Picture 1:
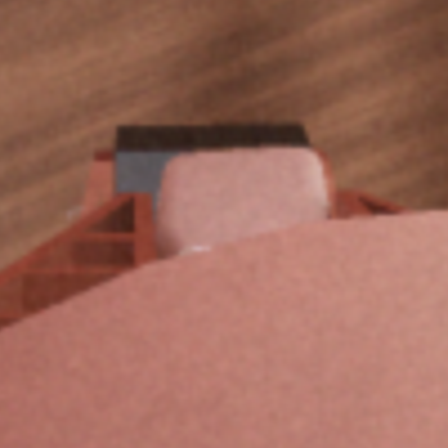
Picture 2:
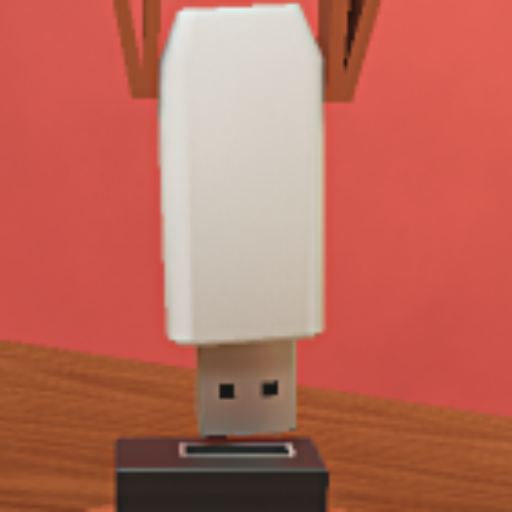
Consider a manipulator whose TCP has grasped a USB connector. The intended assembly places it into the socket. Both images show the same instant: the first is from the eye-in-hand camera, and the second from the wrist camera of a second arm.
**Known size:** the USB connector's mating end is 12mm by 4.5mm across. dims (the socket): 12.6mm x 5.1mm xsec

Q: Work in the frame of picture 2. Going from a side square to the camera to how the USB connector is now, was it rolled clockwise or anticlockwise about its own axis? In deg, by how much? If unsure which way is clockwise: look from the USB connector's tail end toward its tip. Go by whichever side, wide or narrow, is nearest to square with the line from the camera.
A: Anticlockwise, 8.5 degrees

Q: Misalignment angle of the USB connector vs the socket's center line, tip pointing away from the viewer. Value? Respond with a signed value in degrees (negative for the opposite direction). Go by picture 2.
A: 0.5

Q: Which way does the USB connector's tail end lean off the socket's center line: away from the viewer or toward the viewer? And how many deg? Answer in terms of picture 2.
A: Toward, 0.5 degrees

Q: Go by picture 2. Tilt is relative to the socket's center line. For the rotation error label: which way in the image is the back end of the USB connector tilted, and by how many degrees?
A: Left, 2.8°

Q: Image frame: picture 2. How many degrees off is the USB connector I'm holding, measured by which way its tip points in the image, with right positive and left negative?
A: 2.8°

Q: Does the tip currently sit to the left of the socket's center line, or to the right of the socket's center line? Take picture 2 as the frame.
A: Right

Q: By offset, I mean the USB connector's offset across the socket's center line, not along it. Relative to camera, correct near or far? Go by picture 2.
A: Near

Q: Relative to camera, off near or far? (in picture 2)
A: Far
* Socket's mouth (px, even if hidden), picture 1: x=230, y=196
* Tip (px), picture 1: x=243, y=164
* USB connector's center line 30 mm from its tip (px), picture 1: x=242, y=226
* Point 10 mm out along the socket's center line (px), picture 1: x=233, y=215
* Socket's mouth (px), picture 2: x=236, y=449
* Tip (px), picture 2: x=246, y=430
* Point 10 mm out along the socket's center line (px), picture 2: x=238, y=369
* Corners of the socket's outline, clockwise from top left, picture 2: x=183, y=444, x=285, y=444, x=290, y=455, x=185, y=455
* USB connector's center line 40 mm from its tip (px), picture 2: x=239, y=95
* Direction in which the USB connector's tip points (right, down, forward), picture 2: [0.05, 0.94, 0.35]
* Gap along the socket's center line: 1 mm
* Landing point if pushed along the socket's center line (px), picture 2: x=246, y=440
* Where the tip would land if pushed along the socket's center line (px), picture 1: x=243, y=162
